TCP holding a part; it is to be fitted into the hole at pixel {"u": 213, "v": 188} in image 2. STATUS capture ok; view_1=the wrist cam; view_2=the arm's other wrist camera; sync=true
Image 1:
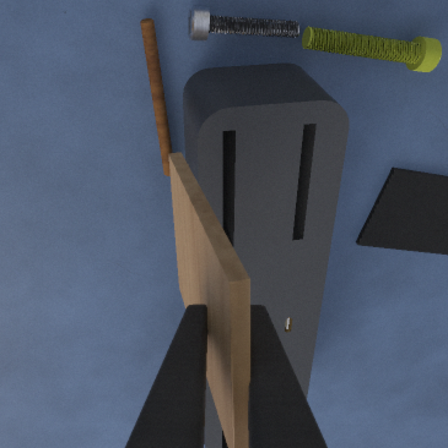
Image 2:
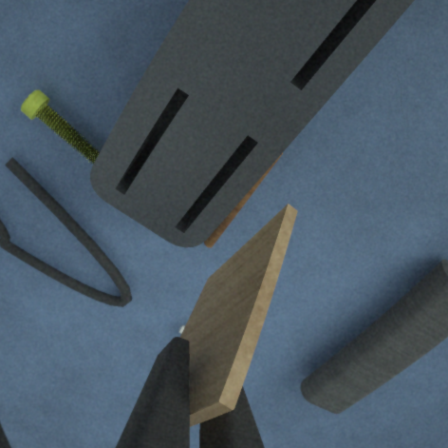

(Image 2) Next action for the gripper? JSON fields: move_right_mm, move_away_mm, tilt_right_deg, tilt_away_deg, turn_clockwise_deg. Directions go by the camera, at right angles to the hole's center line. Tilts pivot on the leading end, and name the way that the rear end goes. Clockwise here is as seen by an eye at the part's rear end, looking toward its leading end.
{"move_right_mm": -16.6, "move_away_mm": -8.0, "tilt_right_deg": 6, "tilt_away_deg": -6, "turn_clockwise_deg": 0}
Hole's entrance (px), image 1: [228, 193]
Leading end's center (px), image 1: [179, 223]
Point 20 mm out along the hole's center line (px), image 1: [241, 228]
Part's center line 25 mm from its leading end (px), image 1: [196, 267]
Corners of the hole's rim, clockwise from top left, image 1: [222, 131], [235, 130], [233, 247], [222, 248]
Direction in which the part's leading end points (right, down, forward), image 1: [-0.23, -0.42, 0.88]
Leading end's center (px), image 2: [248, 247]
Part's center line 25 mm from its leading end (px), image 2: [225, 304]
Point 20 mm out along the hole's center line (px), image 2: [201, 220]
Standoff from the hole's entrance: 16.2 mm
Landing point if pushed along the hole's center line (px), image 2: [254, 219]
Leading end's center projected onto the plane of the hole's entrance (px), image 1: [174, 195]
